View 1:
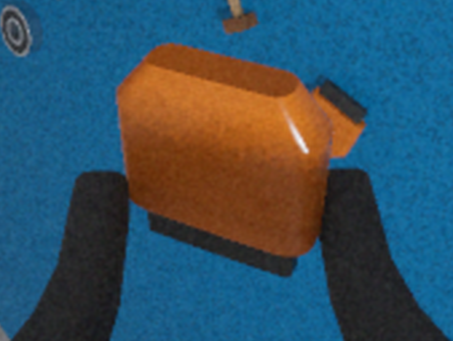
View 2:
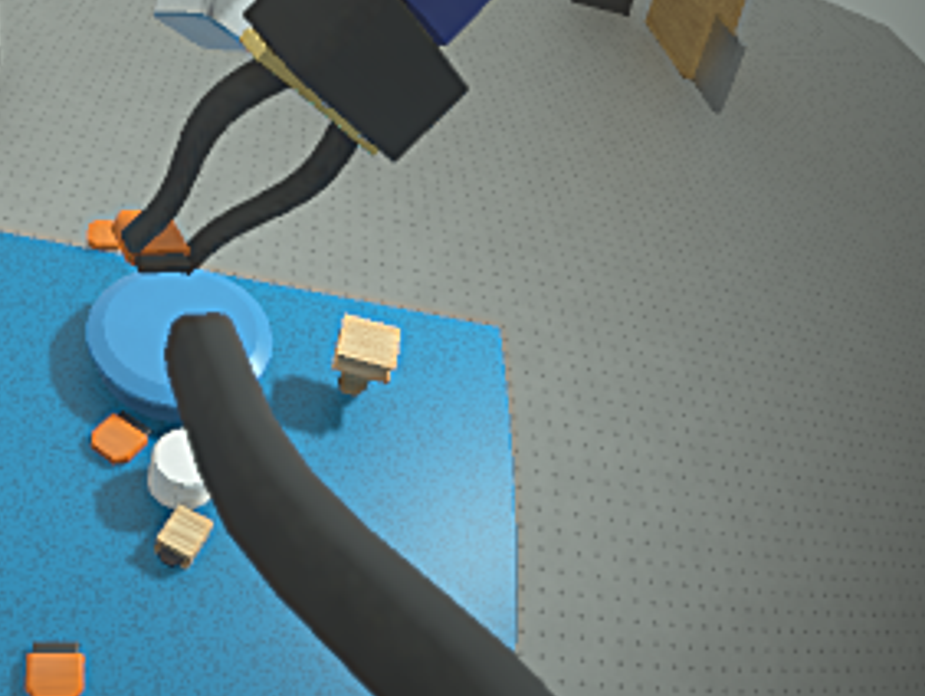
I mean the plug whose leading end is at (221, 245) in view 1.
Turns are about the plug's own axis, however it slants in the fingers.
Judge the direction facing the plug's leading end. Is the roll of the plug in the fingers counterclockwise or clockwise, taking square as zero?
counterclockwise
